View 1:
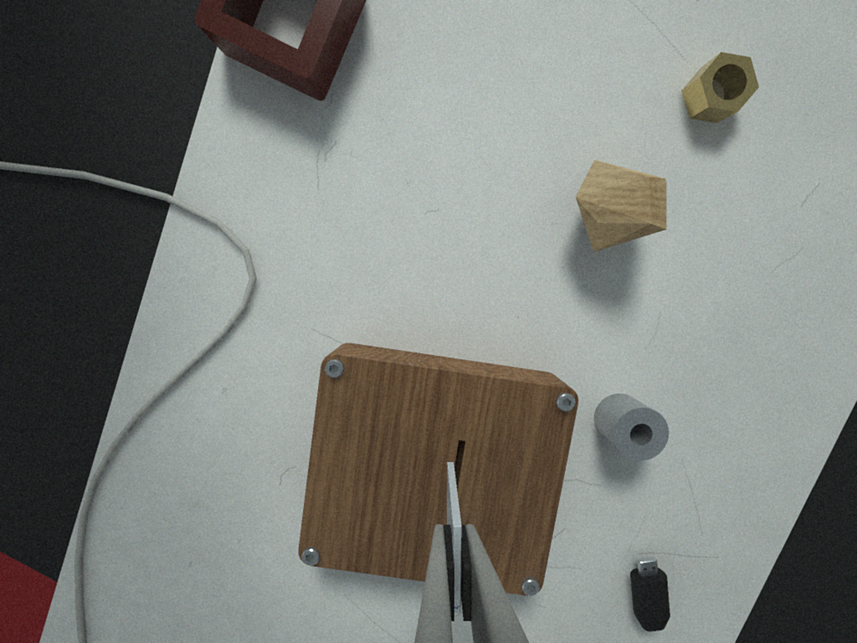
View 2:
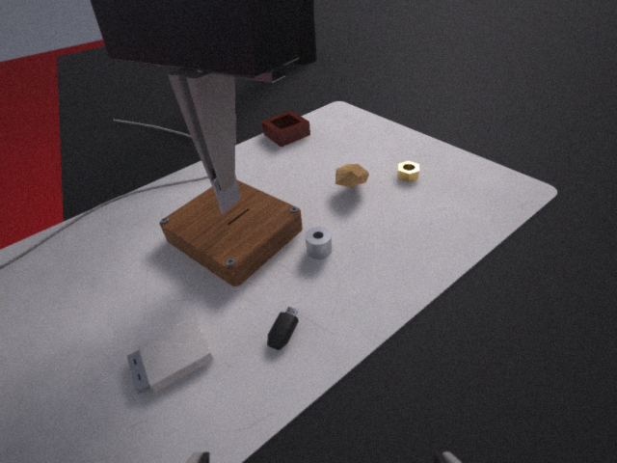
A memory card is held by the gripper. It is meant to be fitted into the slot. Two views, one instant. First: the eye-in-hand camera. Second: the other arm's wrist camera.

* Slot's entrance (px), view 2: (238, 216)
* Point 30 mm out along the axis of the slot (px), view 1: (464, 526)
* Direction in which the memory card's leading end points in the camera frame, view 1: [0.00, -0.10, 1.00]
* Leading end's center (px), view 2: (231, 205)
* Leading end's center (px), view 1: (450, 495)
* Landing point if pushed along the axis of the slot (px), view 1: (448, 476)
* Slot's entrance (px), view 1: (457, 471)
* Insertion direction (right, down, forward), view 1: [0.00, -0.10, 1.00]
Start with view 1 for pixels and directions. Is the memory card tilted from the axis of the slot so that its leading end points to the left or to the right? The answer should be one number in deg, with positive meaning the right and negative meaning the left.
0
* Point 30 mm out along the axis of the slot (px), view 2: (231, 188)
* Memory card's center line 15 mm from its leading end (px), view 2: (227, 191)
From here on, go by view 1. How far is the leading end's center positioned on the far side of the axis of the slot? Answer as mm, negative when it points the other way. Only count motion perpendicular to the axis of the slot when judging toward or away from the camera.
1
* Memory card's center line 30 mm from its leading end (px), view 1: (456, 564)
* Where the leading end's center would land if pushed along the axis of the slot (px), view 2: (234, 216)
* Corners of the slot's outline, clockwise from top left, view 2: (227, 224), (247, 208), (249, 209), (229, 225)
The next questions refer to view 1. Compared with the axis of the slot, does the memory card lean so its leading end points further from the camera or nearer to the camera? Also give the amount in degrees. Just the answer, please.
0°
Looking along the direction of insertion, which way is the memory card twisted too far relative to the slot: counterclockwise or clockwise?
counterclockwise
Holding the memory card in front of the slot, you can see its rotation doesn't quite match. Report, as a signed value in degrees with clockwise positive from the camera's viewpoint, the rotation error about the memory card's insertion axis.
-8 degrees
